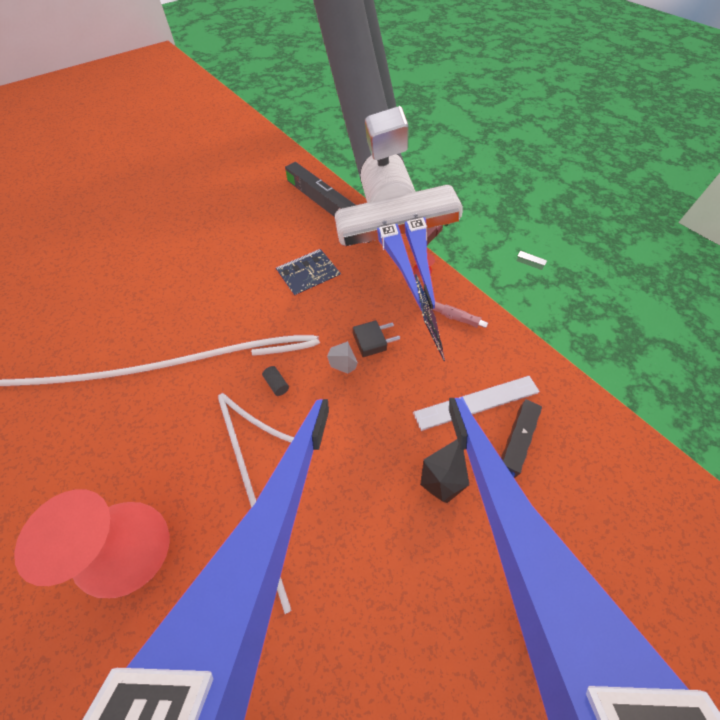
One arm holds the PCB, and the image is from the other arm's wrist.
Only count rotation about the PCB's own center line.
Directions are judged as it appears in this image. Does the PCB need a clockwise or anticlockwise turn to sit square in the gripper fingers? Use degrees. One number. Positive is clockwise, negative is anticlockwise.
15.2
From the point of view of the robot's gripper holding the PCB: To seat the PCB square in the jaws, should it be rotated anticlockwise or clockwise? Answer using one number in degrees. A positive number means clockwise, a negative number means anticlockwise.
-15.2
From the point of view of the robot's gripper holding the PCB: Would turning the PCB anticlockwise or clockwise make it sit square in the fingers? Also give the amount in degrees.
15.2° anticlockwise
